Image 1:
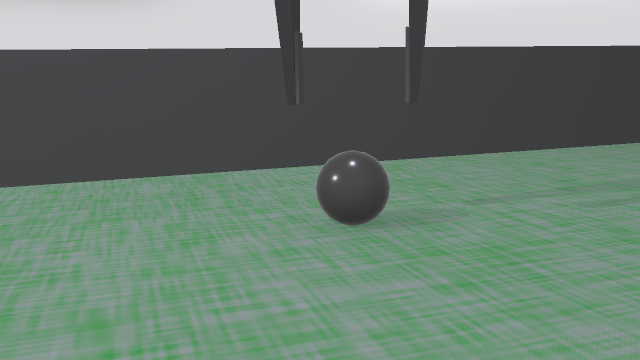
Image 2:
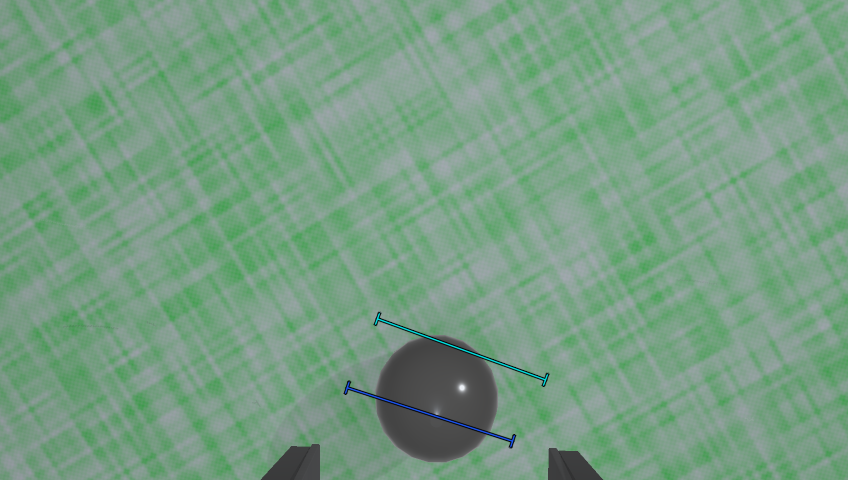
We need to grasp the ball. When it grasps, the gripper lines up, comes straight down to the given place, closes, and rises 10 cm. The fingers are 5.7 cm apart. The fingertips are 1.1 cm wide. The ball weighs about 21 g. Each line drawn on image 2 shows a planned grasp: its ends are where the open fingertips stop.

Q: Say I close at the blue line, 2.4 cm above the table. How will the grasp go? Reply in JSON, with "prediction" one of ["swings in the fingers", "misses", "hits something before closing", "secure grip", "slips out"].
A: {"prediction": "secure grip"}
